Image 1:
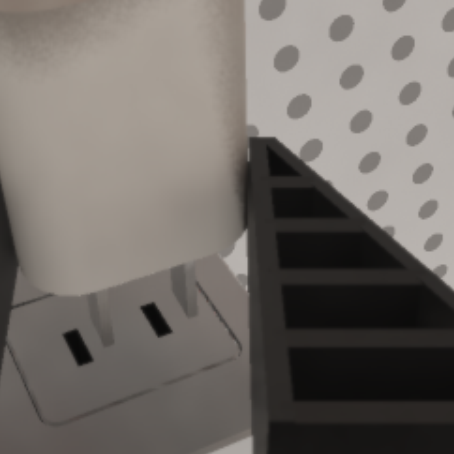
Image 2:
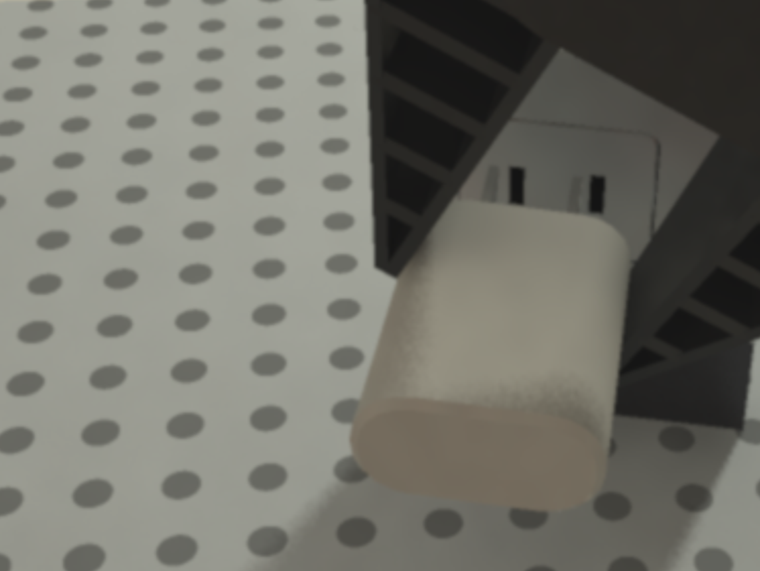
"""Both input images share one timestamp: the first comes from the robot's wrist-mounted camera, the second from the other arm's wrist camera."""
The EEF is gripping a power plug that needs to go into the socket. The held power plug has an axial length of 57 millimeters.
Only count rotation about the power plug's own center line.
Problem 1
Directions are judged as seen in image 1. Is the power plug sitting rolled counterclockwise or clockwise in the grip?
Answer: counterclockwise

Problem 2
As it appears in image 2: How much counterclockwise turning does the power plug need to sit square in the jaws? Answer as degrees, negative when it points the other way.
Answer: -24

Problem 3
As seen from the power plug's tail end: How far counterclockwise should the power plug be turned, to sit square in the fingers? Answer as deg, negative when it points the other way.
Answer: -24

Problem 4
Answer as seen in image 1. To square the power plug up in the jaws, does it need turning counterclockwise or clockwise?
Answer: clockwise
